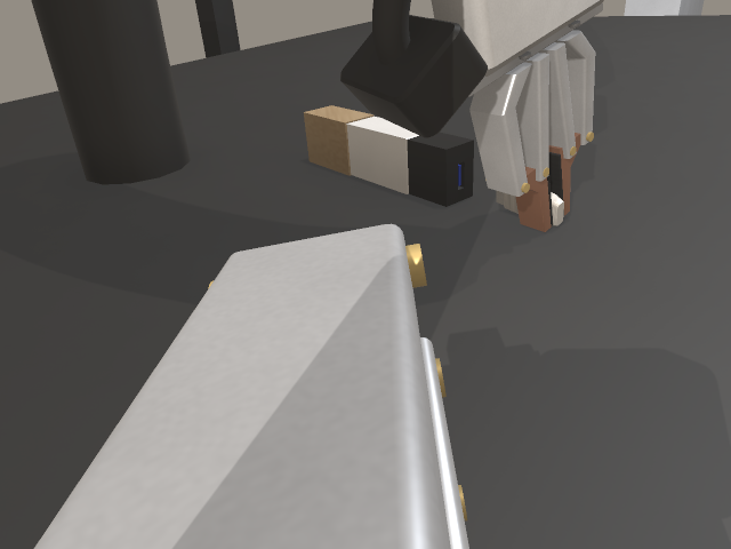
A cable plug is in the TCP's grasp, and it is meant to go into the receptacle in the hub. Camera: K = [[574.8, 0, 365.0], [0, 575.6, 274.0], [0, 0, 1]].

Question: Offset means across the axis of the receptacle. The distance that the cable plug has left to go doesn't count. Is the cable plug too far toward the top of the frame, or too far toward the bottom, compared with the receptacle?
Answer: Too far toward the bottom
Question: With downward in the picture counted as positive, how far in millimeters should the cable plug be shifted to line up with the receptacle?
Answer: -1 mm
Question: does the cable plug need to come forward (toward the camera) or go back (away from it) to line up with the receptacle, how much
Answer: forward, 5 mm
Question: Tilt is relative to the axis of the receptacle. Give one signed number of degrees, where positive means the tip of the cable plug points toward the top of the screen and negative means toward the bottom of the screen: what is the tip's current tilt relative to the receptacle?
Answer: 4.5
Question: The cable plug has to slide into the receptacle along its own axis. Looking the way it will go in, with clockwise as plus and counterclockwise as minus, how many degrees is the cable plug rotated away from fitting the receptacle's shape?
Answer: -13.9°
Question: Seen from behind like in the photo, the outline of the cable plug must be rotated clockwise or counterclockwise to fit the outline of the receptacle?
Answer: clockwise
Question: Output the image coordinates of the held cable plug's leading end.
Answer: (498, 189)
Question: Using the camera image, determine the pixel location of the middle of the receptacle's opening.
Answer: (461, 175)
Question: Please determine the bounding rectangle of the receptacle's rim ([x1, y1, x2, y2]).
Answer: [457, 161, 464, 190]
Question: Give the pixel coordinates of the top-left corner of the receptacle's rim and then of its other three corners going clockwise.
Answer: (457, 163), (464, 161), (464, 187), (457, 190)
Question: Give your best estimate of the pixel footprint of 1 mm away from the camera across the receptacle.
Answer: 1.1
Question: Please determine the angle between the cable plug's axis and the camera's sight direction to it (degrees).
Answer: 59.5°
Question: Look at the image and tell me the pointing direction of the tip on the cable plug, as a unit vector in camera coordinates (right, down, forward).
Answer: [-0.67, -0.41, 0.62]
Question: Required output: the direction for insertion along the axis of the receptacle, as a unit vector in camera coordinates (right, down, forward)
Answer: [-0.63, -0.34, 0.70]
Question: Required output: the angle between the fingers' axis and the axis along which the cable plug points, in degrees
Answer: 96.6°
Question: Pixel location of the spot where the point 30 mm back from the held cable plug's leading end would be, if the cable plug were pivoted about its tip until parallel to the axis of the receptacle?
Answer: (544, 202)
